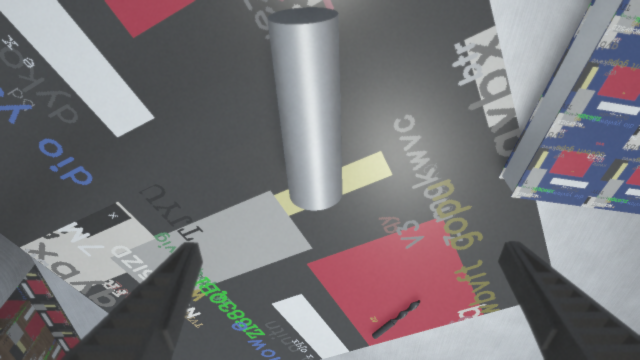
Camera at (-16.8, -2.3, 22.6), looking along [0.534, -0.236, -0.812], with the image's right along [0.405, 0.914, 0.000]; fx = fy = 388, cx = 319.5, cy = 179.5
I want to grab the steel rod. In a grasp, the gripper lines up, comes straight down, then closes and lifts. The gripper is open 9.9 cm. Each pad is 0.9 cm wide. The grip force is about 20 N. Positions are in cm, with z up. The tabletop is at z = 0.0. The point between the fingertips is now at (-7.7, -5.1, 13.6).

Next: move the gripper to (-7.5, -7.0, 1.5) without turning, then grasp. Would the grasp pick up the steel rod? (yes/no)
yes

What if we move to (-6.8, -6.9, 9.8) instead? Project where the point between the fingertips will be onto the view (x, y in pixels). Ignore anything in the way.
(315, 212)

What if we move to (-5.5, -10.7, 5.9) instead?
(263, 205)

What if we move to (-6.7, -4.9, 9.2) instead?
(357, 192)

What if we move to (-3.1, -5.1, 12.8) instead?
(390, 311)
